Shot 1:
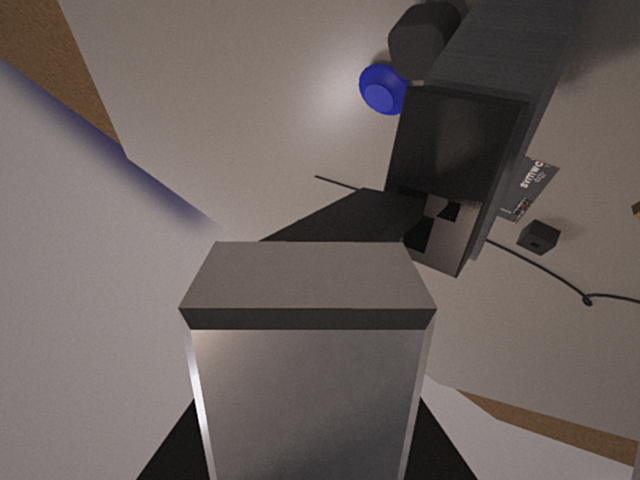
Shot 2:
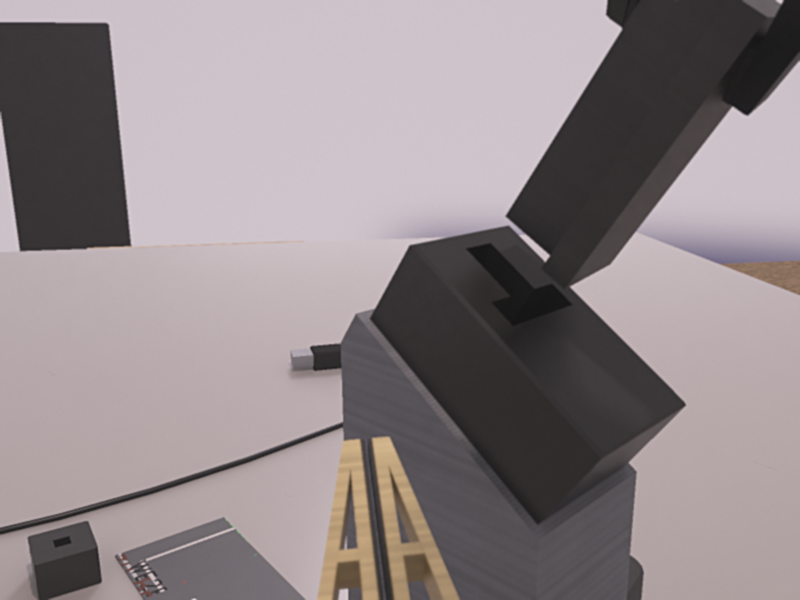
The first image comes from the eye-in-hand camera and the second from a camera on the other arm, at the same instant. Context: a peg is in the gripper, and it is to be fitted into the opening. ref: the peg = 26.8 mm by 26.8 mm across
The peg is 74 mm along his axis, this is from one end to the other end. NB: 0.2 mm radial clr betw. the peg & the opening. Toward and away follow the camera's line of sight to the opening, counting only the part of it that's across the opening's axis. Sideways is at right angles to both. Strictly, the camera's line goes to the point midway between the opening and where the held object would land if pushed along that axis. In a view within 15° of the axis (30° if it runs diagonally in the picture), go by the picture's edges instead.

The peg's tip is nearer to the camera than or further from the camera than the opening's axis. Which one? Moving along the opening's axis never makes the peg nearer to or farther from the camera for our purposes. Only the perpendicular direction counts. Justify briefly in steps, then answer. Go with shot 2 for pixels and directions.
Shot 2: tip at [551, 243], opening at [510, 279]
Shot 1: tip at [389, 223], opening at [420, 222]
Let g be the gap along the axis, d the offset away from shot 2's camera, and s the offset to the right in shot 2
s ≈ 3.6 mm
In shot 2 it looks 13.8 mm out along the axis: 0.86 g + 0.52 d - 0.01 s = 13.8
In shot 1 it looks -8.8 mm across the axis (down is positive): -0.62 d - 0.78 s = -8.8
Solving: g = 10.2 mm, d = 9.7 mm
Final answer: further
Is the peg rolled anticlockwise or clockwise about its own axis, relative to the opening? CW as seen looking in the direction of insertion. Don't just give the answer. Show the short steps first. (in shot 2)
Across its tip, its midline runs from [515, 212] to [588, 276]
Matched to the opening, that would run from [518, 211] to [585, 277]
So it's rolled about 7° anticlockwise
Final answer: anticlockwise
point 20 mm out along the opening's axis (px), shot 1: [403, 238]
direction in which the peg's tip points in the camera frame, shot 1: [0.55, -0.35, 0.76]
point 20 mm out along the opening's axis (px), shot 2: [548, 222]
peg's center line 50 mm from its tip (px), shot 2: [663, 82]
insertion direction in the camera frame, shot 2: [-0.39, 0.70, 0.60]
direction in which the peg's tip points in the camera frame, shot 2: [-0.39, 0.70, 0.60]
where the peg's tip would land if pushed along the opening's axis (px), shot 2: [531, 271]
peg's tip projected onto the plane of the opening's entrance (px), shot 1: [398, 215]
